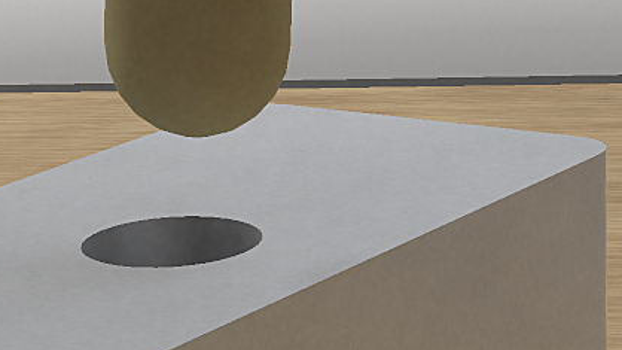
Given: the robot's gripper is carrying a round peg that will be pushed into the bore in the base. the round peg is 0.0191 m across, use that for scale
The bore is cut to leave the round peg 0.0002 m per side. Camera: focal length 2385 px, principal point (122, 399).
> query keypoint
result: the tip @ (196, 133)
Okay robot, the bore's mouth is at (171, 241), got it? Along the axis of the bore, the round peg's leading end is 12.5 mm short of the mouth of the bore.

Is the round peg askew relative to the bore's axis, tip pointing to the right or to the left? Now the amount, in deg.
4° left
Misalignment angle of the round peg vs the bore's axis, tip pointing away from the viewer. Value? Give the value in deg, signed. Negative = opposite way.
0
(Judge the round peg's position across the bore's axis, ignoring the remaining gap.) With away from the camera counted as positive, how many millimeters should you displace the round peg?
4 mm
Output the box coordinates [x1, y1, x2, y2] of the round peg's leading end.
[177, 128, 214, 137]
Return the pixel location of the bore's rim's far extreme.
(170, 217)
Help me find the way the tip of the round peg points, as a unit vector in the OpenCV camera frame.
[0.00, 0.94, 0.34]
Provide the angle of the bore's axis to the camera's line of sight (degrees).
74
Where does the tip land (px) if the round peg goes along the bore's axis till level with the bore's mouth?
(203, 248)
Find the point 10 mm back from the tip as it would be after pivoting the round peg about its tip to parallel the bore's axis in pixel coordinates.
(190, 37)
